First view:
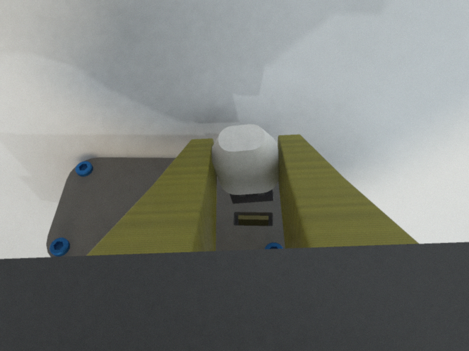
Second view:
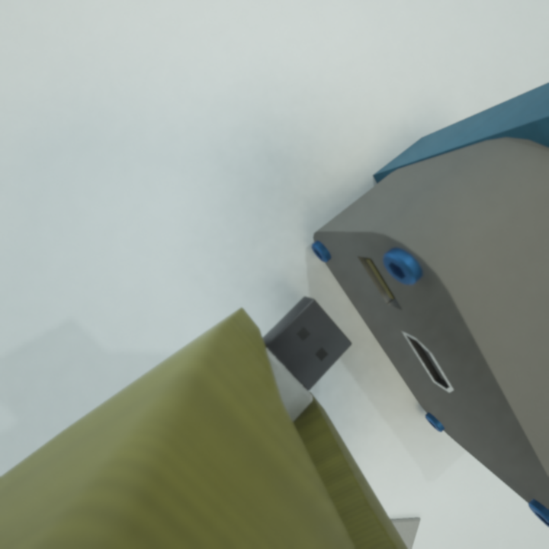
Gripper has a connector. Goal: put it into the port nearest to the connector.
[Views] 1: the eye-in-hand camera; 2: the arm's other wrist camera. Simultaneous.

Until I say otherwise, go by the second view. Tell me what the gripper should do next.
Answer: Swing the connector's rear end 6° up in the image and 3° away from the camera, pivoting on its tip. Roll it 4° clockwise, as seen from its rear end. Move the connector 0.8 mm down in the image and 1.5 mm toward the camera. Then slide it straight in.
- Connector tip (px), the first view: (252, 195)
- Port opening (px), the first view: (253, 218)
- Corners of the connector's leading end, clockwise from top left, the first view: (232, 190), (272, 187), (274, 201), (232, 204)
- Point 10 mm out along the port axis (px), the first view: (252, 203)
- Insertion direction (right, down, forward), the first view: [0.05, 0.54, 0.84]
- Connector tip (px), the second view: (328, 319)
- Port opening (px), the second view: (379, 283)
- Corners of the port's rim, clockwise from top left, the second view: (356, 255), (371, 258), (403, 310), (387, 304)
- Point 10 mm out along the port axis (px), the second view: (339, 316)
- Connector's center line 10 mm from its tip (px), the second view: (291, 357)
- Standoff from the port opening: 11.6 mm
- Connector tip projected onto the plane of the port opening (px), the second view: (374, 281)
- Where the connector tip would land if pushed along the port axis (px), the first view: (253, 213)
